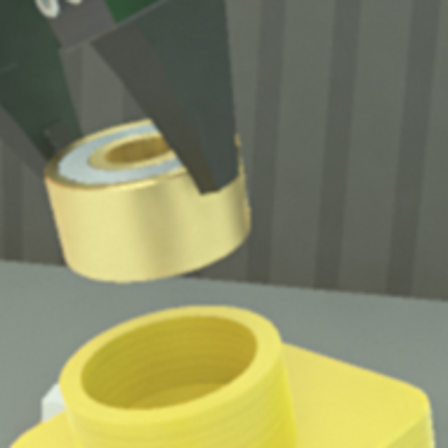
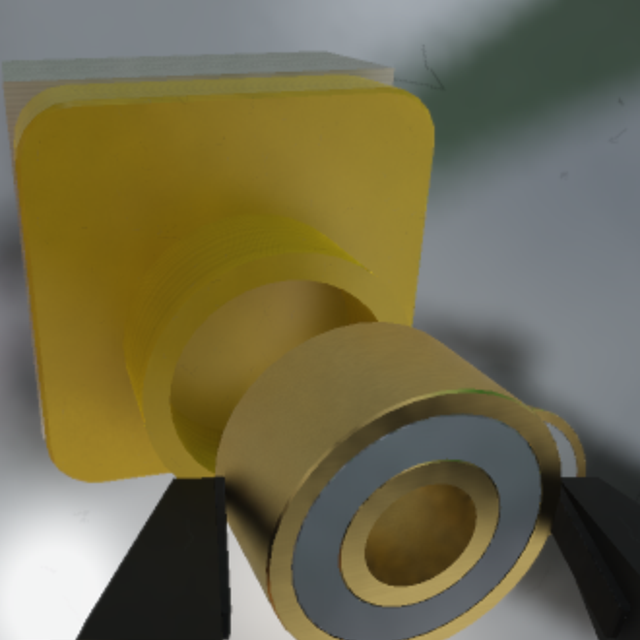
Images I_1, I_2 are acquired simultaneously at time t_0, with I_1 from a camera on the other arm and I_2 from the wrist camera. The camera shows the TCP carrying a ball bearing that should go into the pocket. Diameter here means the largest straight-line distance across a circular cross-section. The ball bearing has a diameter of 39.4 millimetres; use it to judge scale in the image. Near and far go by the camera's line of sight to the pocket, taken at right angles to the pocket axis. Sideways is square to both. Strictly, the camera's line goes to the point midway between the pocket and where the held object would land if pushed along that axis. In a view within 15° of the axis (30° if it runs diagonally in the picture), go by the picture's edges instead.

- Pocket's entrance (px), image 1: (167, 359)
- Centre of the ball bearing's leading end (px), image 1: (156, 236)
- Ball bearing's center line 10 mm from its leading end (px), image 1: (148, 193)
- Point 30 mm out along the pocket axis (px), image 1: (136, 235)
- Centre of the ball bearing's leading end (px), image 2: (348, 451)
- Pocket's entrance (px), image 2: (283, 388)
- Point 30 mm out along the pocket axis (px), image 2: (351, 488)
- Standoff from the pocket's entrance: 28 mm
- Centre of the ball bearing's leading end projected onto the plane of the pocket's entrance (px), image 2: (285, 364)
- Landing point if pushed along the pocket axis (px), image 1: (184, 349)

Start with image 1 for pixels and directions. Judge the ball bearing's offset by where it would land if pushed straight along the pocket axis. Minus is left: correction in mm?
-4 mm

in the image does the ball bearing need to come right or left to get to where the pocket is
left

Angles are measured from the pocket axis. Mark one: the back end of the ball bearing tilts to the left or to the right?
right

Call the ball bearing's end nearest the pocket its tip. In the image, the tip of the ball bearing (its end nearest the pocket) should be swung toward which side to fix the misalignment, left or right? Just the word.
right

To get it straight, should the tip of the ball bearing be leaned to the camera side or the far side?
Lean it 3.0° to the camera side.

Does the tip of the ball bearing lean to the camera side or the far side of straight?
It leans to the far side, by 3.0°.

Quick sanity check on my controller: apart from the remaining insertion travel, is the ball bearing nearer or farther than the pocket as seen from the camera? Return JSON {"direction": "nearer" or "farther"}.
{"direction": "farther"}

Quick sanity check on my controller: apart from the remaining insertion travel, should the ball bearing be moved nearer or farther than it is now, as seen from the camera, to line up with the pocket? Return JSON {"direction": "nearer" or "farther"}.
{"direction": "nearer"}
